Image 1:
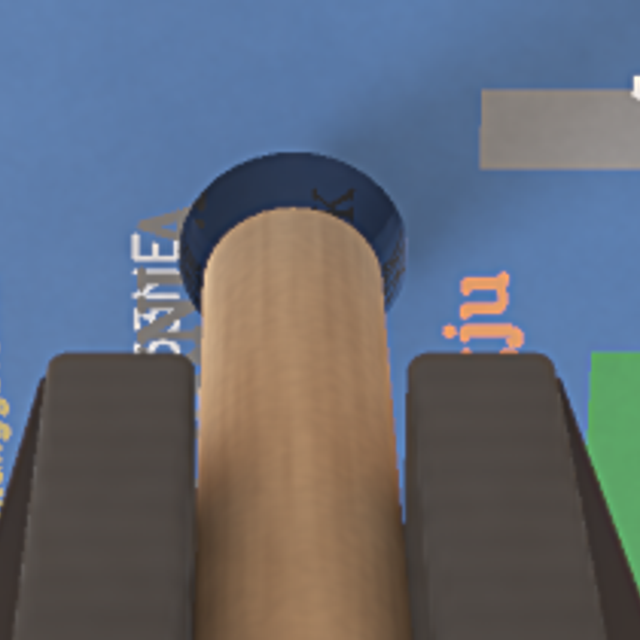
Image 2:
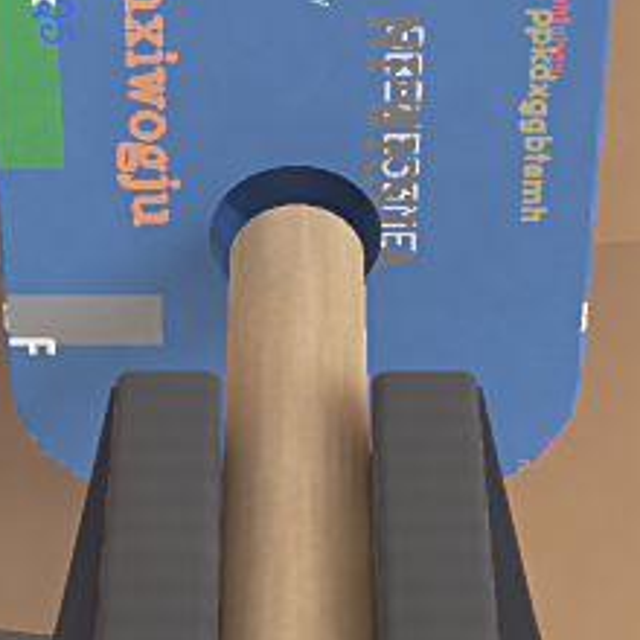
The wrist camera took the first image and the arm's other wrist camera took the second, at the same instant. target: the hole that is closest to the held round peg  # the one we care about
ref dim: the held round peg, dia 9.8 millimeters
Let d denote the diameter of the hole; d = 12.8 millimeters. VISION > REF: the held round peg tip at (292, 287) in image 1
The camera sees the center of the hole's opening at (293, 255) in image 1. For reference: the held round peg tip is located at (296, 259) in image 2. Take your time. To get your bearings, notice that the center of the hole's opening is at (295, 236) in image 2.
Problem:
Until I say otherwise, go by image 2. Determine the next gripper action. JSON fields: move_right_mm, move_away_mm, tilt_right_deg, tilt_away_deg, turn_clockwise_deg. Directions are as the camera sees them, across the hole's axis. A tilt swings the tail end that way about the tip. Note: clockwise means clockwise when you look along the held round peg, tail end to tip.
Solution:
{"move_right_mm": -0.1, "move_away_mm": 0.2, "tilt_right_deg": 0, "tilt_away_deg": 0, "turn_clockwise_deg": 0}
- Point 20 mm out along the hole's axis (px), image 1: (297, 451)
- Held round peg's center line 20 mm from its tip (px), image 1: (298, 492)
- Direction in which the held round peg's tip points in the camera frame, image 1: [0.00, -0.37, 0.93]
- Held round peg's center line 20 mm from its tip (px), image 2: (296, 435)
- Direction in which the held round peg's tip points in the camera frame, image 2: [0.00, -0.60, 0.80]
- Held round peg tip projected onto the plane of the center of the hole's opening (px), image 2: (296, 234)
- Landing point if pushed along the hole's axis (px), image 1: (292, 259)
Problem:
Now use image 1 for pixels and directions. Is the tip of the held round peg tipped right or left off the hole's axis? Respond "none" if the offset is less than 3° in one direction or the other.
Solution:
none
